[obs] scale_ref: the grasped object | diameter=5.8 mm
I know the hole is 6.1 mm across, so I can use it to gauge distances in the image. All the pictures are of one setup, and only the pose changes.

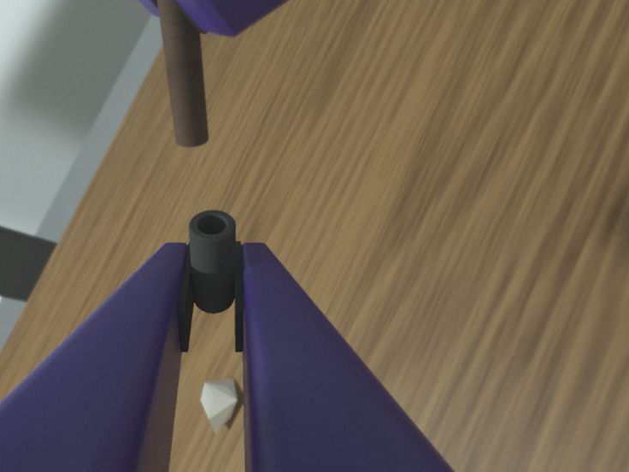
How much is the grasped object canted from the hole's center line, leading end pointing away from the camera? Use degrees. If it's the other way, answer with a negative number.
-2
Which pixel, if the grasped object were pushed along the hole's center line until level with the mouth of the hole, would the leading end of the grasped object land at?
(197, 230)

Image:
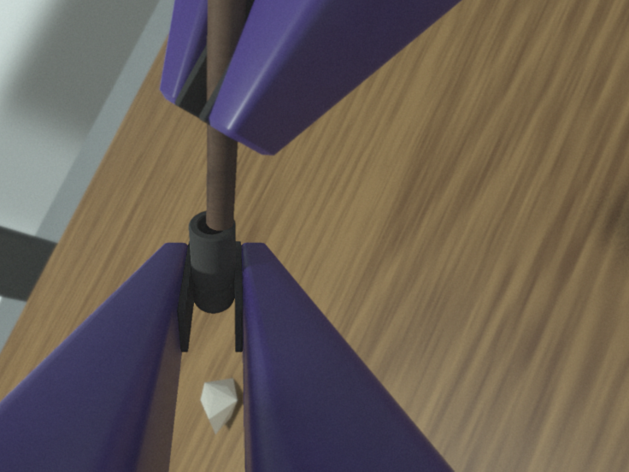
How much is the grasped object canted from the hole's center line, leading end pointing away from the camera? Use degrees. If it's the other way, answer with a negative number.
-1
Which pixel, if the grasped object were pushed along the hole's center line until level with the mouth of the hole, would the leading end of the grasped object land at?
(220, 222)

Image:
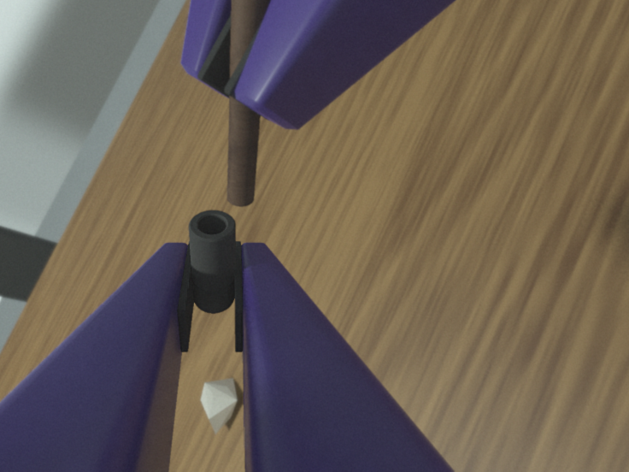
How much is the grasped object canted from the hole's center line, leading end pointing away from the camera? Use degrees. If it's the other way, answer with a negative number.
2
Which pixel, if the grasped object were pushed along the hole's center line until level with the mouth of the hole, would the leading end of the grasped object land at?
(240, 214)

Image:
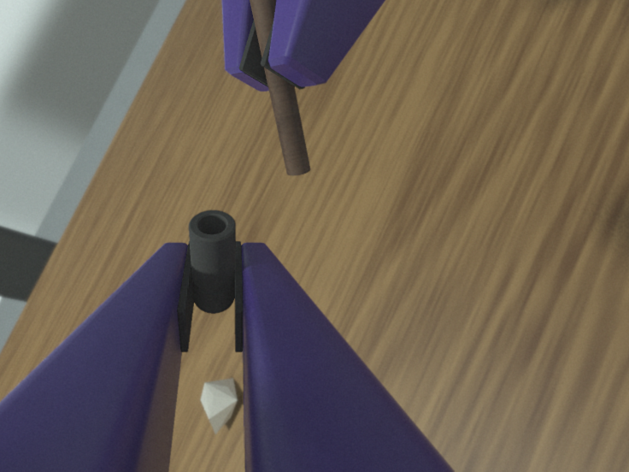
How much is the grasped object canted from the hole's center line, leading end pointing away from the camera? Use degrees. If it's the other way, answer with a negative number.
-15
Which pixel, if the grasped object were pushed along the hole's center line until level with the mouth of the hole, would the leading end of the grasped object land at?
(297, 182)

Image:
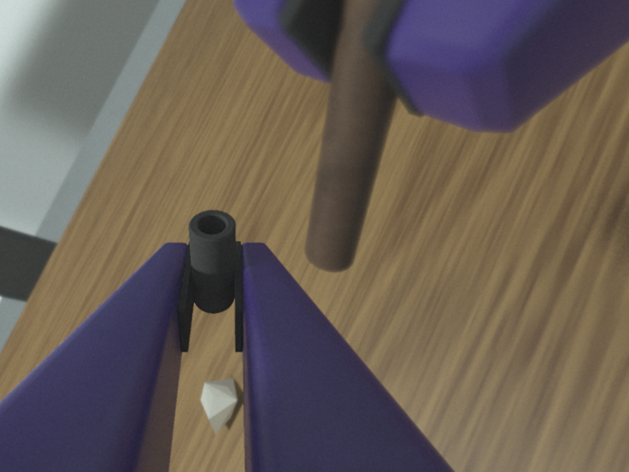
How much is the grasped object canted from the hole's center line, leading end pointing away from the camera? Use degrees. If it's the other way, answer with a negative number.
2
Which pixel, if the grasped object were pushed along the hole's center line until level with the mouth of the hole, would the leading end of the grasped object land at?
(309, 348)

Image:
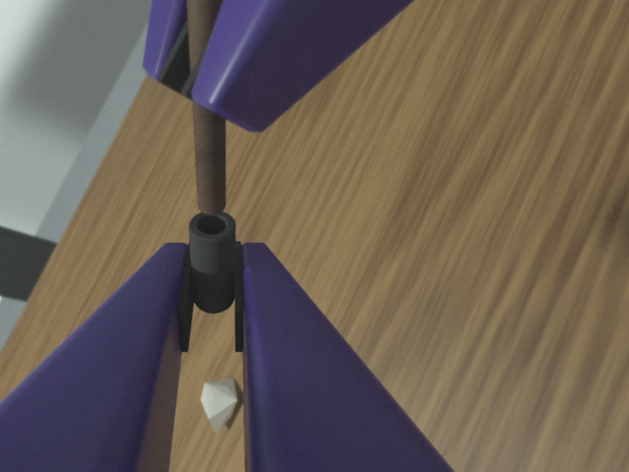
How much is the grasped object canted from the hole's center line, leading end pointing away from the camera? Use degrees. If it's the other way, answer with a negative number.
0
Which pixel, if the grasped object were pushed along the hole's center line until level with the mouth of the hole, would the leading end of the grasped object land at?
(212, 223)

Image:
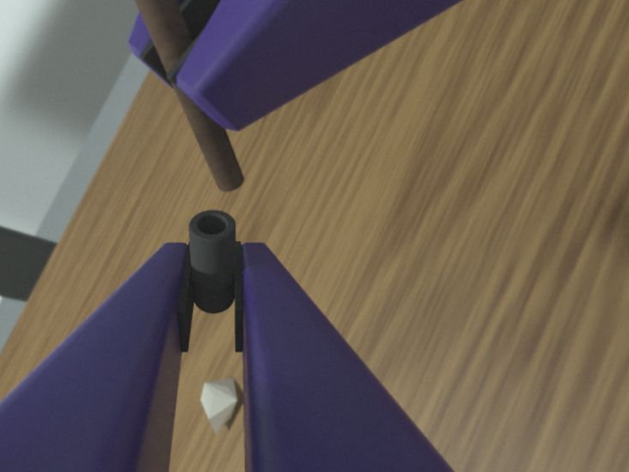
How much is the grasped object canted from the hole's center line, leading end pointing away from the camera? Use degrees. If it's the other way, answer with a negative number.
4
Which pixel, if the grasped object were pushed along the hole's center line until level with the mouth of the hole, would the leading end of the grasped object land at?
(230, 214)

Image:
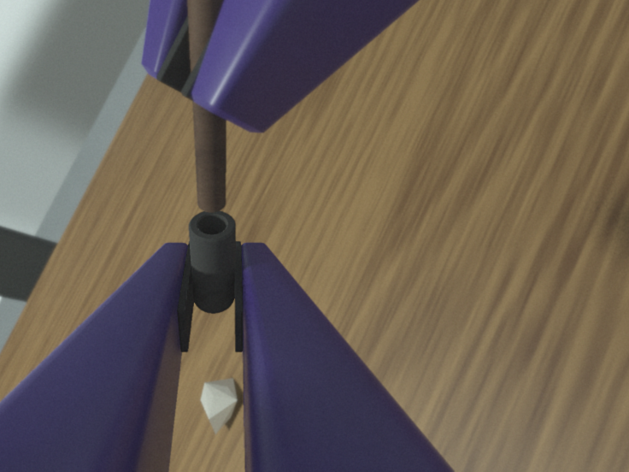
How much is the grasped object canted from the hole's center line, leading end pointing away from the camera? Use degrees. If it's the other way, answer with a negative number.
2
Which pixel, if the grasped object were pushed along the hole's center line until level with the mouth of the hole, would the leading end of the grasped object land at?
(212, 223)
